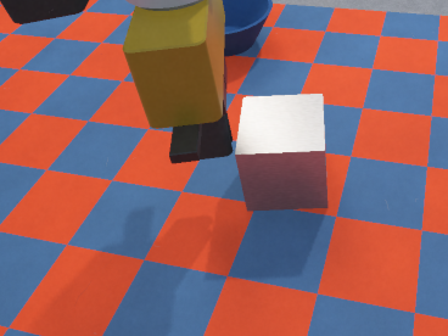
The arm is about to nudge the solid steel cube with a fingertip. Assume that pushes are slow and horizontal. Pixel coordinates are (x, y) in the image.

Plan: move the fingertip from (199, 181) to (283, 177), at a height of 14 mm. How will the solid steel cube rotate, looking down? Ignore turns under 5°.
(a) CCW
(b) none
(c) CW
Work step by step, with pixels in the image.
In the image, it goes mostly right.
The center of mass is at (285, 151). Projected to the push's height, it's at (286, 163).
The push's line passes below the center of mass.
Pushing right, below the center of mass, turns it counterclockwise.
Answer: a
